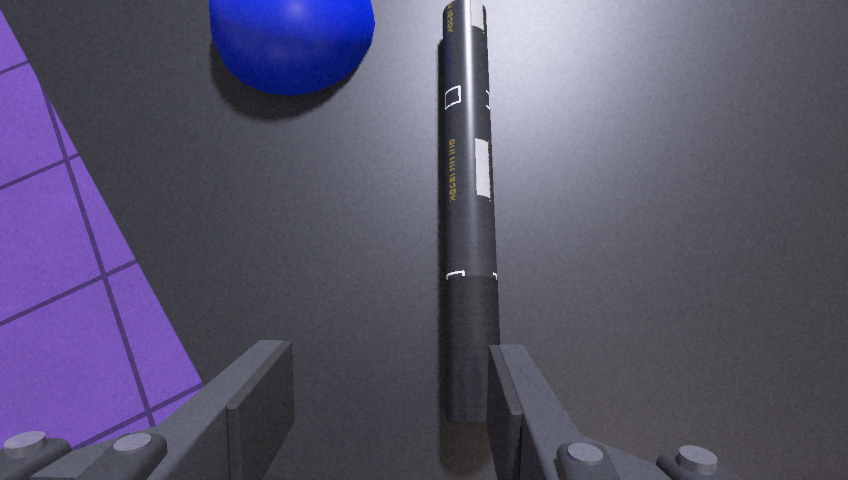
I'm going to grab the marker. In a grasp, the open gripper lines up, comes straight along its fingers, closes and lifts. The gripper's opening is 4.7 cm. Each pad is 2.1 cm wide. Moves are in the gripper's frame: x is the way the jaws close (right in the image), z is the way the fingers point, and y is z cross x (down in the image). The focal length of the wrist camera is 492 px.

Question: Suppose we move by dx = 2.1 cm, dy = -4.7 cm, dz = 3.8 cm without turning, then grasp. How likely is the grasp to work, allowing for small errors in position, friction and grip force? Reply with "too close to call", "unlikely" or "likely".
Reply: unlikely
